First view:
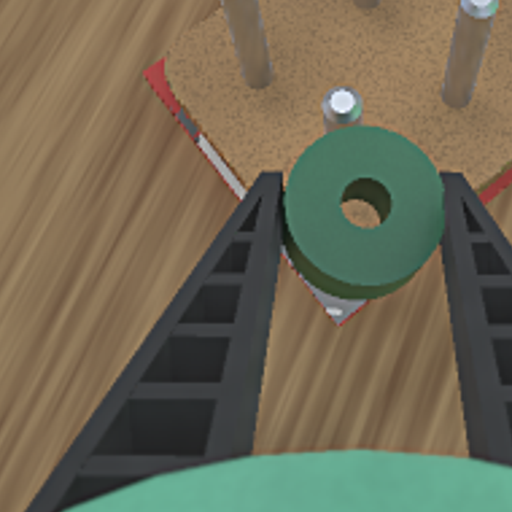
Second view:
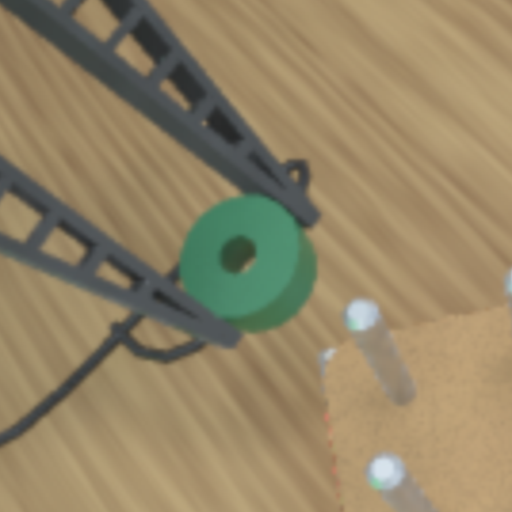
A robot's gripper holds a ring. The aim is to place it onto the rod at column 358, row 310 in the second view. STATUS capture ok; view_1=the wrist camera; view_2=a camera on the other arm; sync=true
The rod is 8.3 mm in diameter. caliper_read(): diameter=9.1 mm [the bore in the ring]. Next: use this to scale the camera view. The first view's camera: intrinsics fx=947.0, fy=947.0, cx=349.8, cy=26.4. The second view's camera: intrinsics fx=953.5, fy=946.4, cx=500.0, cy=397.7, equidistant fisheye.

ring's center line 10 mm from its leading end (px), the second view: (244, 260)
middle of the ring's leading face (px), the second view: (259, 274)
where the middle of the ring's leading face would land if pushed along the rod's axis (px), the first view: (356, 226)
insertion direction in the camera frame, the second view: [0.08, 0.32, 0.94]
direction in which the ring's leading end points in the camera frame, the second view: [0.12, 0.19, 0.97]
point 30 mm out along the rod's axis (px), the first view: (339, 40)
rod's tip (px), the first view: (342, 101)
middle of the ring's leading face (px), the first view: (356, 223)
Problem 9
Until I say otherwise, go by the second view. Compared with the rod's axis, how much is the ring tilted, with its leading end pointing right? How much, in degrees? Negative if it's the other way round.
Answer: +2.4
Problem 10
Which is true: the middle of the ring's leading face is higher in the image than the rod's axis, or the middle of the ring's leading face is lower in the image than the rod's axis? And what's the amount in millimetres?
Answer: higher, 9 mm
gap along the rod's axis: 2 mm
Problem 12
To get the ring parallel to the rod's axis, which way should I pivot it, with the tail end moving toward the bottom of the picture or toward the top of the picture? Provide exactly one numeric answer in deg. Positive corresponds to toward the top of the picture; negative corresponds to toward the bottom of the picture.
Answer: +7.4
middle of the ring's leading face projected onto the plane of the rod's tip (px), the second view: (262, 278)
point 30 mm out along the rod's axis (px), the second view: (325, 250)
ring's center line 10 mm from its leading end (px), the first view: (363, 208)
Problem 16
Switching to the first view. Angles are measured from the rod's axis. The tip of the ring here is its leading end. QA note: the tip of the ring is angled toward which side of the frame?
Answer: Left
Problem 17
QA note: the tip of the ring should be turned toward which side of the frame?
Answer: Right
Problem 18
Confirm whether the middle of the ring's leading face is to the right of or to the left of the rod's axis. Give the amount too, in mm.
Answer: right, 2 mm
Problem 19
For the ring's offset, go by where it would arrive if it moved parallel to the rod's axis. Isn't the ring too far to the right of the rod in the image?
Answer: Yes
